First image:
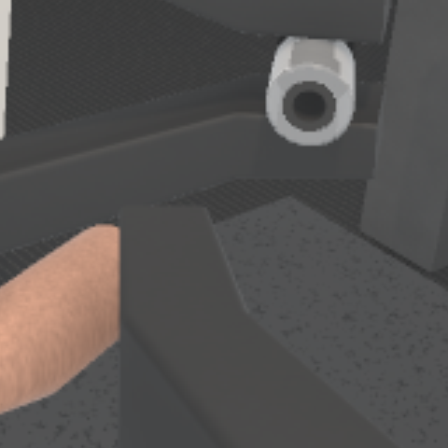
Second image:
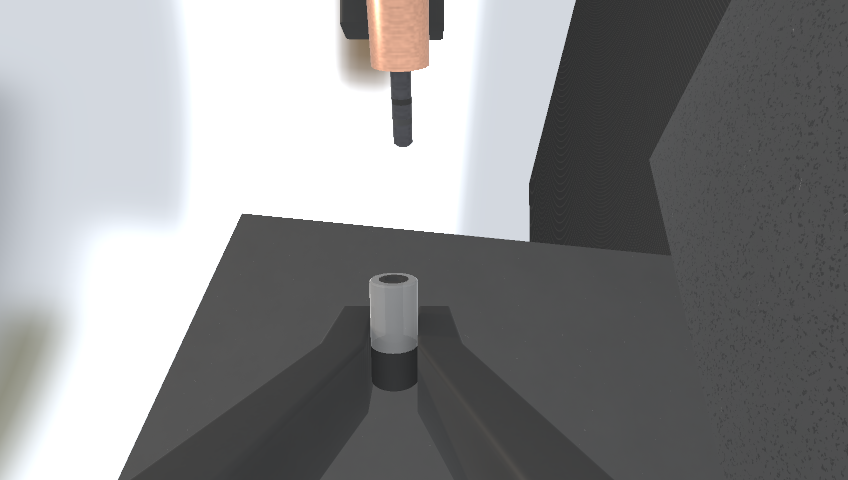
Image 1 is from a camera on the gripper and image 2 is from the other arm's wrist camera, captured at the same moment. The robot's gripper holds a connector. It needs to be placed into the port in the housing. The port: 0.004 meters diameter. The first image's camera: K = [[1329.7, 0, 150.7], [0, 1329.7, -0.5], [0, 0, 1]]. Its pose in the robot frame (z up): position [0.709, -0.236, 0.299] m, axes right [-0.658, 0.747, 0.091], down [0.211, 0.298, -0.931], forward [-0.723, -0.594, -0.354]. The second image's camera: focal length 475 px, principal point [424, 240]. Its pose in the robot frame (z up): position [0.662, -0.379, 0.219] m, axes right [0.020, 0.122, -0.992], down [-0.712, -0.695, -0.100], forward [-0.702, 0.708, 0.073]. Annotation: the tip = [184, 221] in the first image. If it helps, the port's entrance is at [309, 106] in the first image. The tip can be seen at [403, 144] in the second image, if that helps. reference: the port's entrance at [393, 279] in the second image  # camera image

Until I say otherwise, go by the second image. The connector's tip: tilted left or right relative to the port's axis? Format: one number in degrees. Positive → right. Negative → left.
+2
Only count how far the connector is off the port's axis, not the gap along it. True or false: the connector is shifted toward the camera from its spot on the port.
True
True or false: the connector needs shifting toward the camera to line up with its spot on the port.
False
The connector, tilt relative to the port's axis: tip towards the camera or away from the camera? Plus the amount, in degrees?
21° away
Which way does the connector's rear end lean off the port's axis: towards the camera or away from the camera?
Towards
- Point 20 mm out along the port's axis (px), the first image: [302, 169]
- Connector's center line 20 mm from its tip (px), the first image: [78, 300]
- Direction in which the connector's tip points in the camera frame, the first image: [0.49, -0.21, 0.84]
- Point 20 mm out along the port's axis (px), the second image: [392, 187]
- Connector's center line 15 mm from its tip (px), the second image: [399, 58]
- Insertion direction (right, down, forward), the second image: [0.00, 0.98, 0.21]
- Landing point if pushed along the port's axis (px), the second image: [404, 296]
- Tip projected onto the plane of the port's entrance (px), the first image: [215, 122]
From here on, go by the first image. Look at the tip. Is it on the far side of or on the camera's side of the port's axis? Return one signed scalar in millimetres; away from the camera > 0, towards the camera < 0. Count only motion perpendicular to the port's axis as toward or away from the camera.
+5
